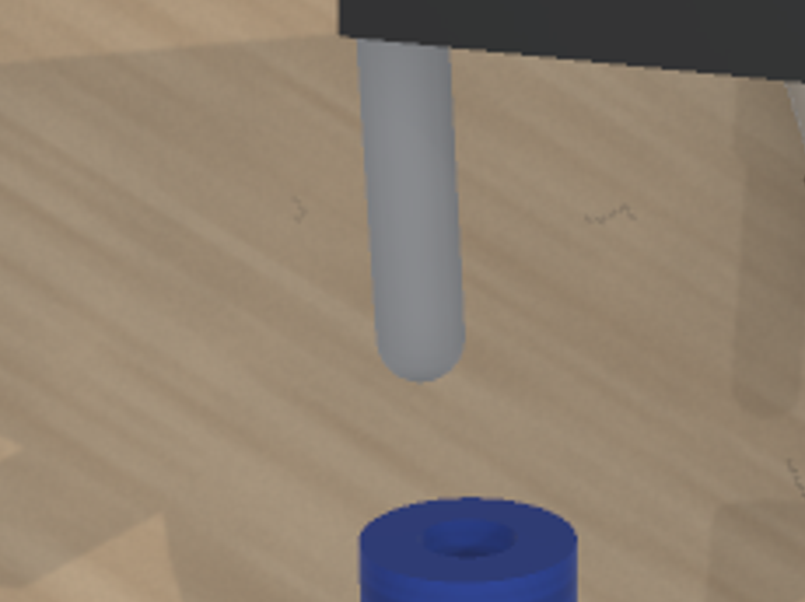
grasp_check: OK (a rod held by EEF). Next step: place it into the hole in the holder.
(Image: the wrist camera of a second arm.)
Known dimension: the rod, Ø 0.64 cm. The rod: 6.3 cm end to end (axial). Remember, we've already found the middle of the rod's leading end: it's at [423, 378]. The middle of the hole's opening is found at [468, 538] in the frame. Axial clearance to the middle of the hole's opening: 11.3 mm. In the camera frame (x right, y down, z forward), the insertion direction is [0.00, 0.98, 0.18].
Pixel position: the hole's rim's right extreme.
[517, 537]
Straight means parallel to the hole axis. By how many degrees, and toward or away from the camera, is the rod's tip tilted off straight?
5 degrees, away from the camera.
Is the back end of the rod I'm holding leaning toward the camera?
Yes.
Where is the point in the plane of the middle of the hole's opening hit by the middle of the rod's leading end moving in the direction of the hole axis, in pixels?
[424, 527]
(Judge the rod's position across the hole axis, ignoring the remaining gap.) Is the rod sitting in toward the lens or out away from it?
out
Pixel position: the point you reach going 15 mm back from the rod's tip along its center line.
[411, 178]
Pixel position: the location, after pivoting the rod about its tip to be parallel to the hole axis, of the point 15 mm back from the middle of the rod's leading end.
[421, 173]
